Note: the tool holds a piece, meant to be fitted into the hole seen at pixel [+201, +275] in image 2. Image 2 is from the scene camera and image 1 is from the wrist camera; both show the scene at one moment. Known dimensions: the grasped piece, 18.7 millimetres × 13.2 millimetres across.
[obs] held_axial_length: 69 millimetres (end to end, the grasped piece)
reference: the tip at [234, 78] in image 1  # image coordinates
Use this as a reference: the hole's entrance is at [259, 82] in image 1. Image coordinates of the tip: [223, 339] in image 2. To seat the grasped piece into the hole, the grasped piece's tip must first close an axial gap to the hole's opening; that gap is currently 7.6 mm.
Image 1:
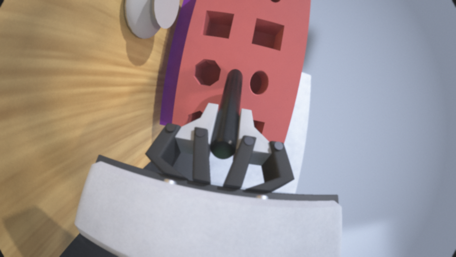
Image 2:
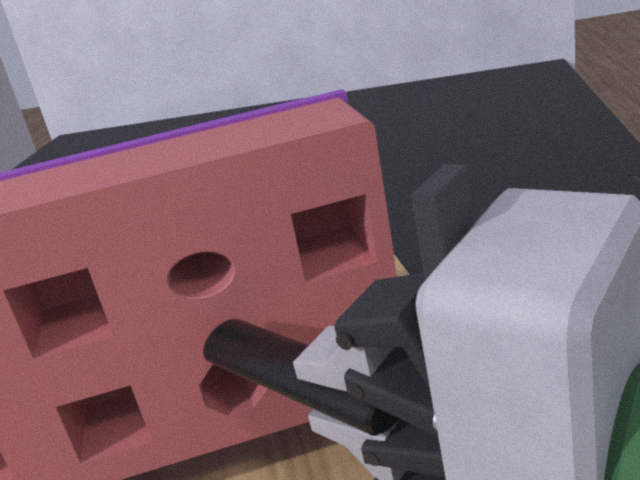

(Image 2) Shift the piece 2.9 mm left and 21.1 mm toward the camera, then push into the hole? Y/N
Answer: No. Swing the piece's rear end 34° left and 4° away from the camera, pivoting on its tip. Then make that move, and slide it straight in.
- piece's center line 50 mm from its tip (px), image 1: [227, 123]
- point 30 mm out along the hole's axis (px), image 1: [266, 81]
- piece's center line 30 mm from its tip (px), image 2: [286, 365]
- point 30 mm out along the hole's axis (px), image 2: [209, 321]
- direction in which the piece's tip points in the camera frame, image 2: [-0.72, -0.16, 0.67]
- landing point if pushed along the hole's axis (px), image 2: [220, 328]
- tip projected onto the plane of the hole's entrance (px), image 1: [234, 79]
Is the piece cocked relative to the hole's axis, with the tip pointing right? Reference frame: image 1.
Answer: yes
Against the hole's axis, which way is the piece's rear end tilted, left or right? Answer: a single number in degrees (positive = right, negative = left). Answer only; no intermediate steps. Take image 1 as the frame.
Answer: -5
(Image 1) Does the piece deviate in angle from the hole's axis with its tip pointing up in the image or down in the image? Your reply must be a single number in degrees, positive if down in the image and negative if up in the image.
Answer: -34
